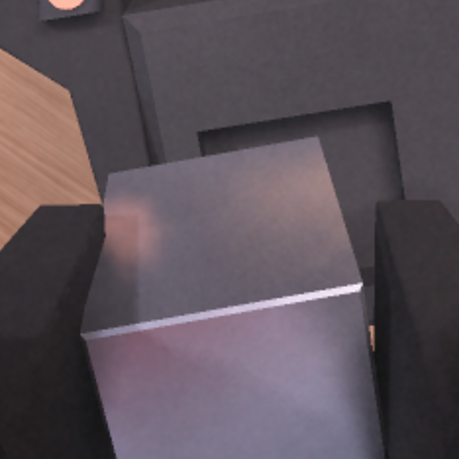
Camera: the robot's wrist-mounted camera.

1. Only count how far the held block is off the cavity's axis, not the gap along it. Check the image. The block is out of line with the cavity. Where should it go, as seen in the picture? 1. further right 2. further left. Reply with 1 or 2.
1
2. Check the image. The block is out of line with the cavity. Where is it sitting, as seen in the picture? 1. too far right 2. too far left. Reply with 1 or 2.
2
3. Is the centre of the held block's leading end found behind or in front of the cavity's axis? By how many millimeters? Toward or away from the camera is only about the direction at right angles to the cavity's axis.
in front, 1.7 mm
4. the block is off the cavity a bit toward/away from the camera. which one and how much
toward, 1.7 mm
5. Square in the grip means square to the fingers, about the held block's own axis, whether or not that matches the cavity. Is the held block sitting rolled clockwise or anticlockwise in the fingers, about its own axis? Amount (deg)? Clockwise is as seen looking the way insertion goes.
anticlockwise, 9 degrees
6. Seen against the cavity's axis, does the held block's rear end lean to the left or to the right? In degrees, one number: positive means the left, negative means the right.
-4
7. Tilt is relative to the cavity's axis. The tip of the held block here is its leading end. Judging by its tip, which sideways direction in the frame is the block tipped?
Left
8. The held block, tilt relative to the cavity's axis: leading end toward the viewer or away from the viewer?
toward
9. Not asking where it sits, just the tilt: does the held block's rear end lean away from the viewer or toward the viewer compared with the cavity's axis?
away
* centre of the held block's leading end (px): (231, 245)
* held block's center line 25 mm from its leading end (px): (244, 411)
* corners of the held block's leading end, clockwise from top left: (109, 172), (317, 134), (346, 313), (151, 349)
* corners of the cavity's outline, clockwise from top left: (196, 131), (391, 100), (416, 278), (230, 307)
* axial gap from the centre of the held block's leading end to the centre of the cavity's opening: 13.2 mm
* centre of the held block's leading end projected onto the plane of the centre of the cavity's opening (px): (234, 194)
